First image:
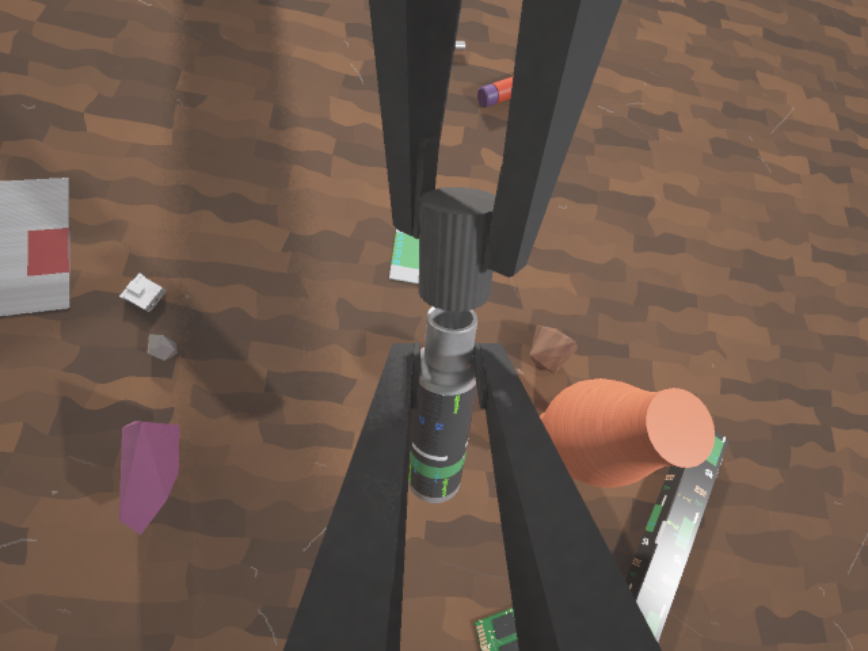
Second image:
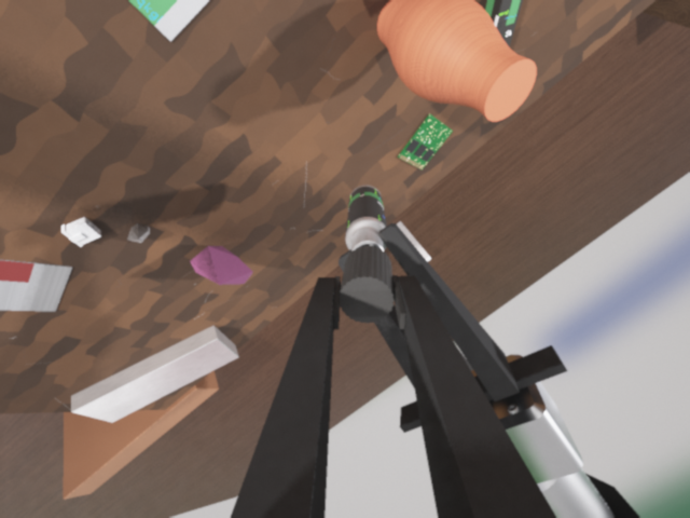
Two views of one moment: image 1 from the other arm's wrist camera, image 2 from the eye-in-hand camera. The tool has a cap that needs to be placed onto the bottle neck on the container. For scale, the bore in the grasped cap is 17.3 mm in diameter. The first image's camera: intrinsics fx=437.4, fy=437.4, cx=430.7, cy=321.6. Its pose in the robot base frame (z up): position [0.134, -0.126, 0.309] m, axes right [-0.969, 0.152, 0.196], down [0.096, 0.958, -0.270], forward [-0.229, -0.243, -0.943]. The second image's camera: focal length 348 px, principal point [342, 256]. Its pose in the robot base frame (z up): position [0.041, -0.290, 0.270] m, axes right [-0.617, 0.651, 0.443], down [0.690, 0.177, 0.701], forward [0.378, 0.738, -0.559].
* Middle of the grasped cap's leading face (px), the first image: [454, 292]
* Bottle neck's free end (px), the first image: [452, 316]
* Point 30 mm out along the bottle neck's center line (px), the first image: [462, 227]
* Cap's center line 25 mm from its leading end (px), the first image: [459, 211]
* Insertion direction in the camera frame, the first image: [-0.06, 0.80, 0.60]
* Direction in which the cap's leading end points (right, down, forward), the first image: [-0.03, 0.82, 0.57]
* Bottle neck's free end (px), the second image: [367, 256]
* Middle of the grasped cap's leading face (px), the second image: [368, 266]
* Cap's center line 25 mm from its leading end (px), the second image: [366, 296]
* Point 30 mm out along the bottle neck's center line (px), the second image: [368, 289]
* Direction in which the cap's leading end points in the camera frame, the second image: [0.09, -0.44, 0.89]
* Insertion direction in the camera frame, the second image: [0.05, -0.45, 0.89]
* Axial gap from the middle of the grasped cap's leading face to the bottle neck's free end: 9 mm
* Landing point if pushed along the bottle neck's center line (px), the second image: [367, 257]
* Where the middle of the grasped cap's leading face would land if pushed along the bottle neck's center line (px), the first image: [451, 317]
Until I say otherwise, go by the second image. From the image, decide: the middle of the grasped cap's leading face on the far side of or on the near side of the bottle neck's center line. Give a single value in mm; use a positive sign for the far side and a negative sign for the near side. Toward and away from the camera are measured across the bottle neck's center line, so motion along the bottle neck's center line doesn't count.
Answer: +1
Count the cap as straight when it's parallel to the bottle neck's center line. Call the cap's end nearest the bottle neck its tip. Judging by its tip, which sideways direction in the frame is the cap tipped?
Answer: Right
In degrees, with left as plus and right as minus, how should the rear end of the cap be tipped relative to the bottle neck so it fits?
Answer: -3°
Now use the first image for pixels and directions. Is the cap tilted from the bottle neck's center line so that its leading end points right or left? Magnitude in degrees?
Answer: Right, 2°
